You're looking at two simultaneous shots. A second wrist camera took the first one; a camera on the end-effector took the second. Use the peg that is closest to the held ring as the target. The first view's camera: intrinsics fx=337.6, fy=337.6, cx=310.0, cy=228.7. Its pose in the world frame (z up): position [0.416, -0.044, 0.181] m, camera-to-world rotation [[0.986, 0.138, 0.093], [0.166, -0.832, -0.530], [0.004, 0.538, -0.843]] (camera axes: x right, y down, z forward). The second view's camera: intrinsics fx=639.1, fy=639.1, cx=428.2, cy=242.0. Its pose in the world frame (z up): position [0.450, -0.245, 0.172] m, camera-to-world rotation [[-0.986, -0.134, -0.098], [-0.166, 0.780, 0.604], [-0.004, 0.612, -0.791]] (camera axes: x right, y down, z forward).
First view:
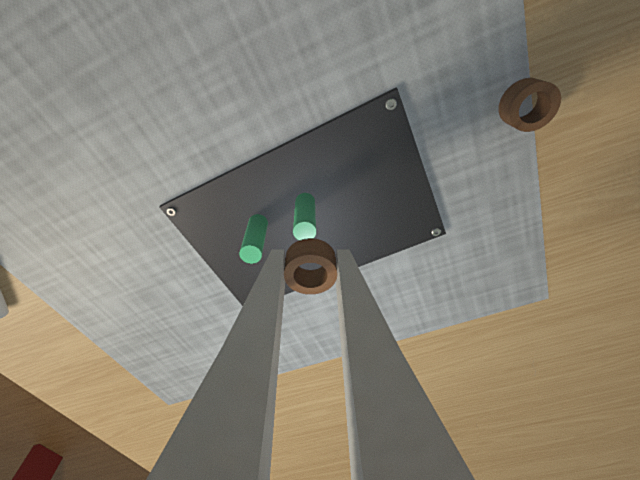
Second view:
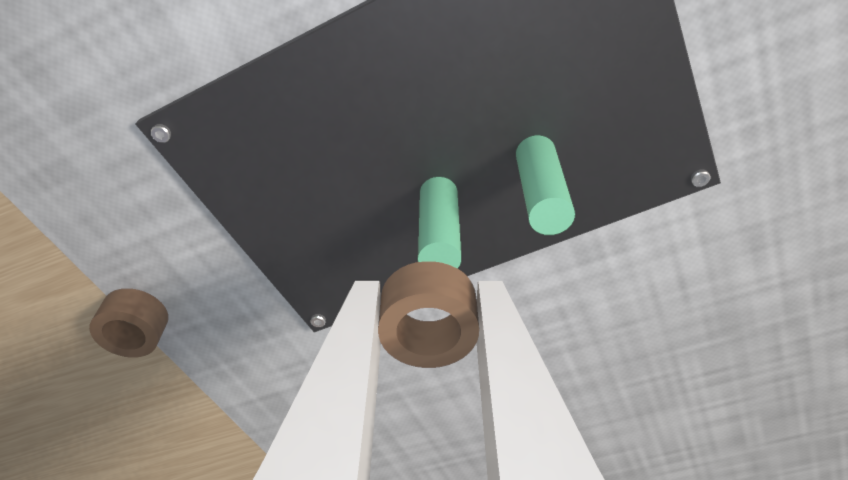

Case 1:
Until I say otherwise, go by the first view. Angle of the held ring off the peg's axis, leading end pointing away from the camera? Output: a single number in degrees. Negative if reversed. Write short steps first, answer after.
If it were straight, the held ring would be seen about 37° from end-on
It's seen about 40° from end-on
Its back end leans 40 - 37 = 3° away from the camera, so its leading end points toward the camera
Answer: -3
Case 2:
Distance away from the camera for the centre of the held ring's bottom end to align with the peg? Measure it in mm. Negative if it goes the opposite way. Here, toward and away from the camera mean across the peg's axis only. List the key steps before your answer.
The first view: leading end at [310, 257], peg at [304, 231]
The second view: leading end at [428, 298], peg at [439, 259]
Let g be the gap along the axis, d the offset away from the first view's camera, and s the offset to the right in the first view
s ≈ 2.9 mm
In the first view it looks 12.1 mm out along the axis: 0.54 g + 0.84 d - 0.01 s = 12.1
In the second view it looks 9.7 mm out along the axis: 0.63 g - 0.77 d - 0.02 s = 9.7
Solving: g = 18.6 mm, d = 2.5 mm
Answer: -2.5
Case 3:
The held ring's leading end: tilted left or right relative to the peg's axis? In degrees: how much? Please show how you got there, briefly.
Leading end at [310, 257]
10 mm back along its center line: [310, 272]
If it were straight, that would be at [310, 271]
The difference has a component of 0.1 px left
At about 2.25 px/mm, that's 0.1 / 2.25 = 0.0 mm
Its back end leans asin(0.0 / 10) = 0° that way
Answer: 0 deg
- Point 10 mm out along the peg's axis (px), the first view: [304, 243]
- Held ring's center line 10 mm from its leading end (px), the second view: [428, 326]
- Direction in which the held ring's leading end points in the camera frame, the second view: [0.00, -0.58, 0.82]
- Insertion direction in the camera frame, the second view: [0.00, -0.61, 0.79]
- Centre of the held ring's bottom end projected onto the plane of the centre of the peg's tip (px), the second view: [428, 252]
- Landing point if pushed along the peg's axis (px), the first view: [310, 235]
